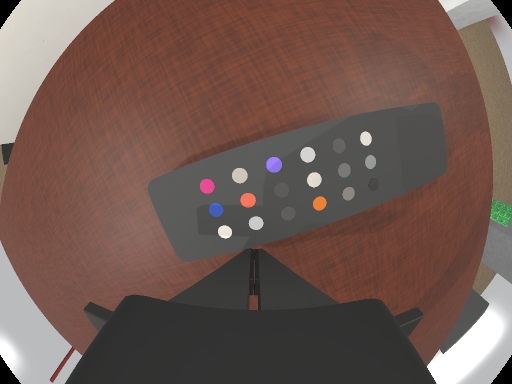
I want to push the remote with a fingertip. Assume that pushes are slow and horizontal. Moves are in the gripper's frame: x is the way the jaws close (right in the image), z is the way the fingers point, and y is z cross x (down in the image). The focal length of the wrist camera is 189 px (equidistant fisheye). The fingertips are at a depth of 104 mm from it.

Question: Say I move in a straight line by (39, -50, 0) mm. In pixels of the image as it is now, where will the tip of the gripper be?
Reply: (332, 170)

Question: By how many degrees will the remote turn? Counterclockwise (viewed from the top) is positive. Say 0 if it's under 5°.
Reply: -17
